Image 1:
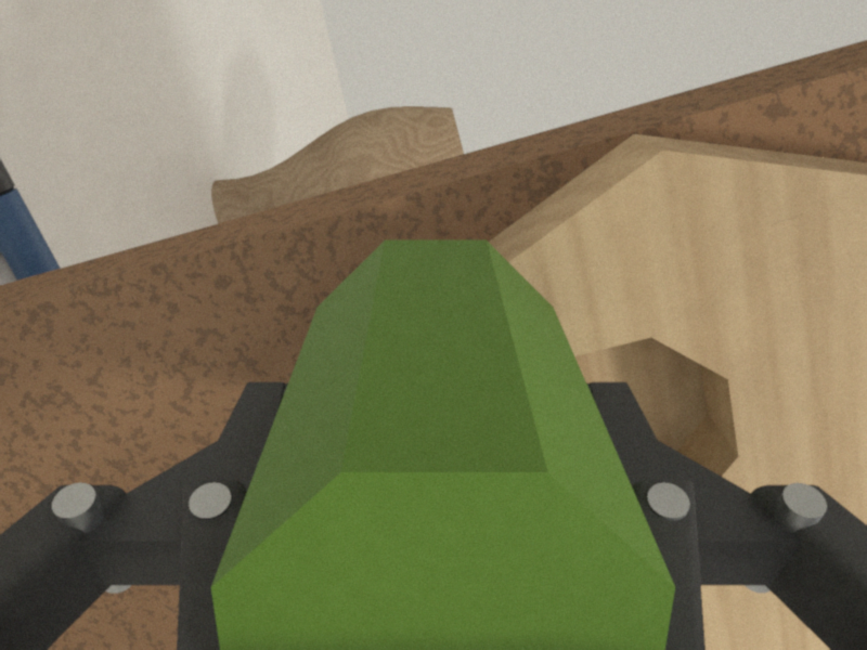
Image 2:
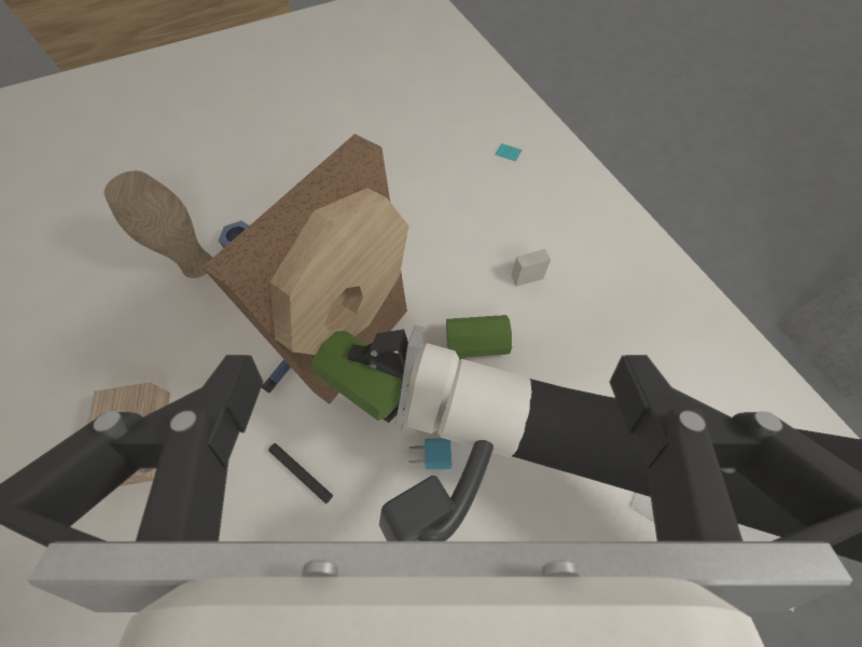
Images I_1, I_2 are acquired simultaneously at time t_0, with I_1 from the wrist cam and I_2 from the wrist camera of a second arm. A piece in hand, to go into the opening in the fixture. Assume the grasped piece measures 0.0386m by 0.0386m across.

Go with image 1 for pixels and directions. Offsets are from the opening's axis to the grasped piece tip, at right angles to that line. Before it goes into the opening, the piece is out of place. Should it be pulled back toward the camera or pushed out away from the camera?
Pushed out

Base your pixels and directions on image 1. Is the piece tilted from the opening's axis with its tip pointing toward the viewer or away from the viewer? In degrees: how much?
0.0 degrees

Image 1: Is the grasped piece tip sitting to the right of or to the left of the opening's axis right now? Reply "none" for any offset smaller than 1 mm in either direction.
left
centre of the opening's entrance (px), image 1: (623, 444)
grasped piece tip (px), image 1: (435, 351)
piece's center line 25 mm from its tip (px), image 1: (436, 428)
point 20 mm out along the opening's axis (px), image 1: (655, 514)
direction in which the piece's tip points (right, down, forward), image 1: [0.00, -0.39, 0.92]
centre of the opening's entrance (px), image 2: (344, 309)
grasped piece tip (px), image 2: (330, 352)
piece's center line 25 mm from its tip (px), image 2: (354, 369)
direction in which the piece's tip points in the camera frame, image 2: [-0.82, -0.50, 0.28]
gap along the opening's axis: 1.1 mm
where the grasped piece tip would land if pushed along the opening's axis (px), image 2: (329, 351)
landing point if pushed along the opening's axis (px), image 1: (435, 348)
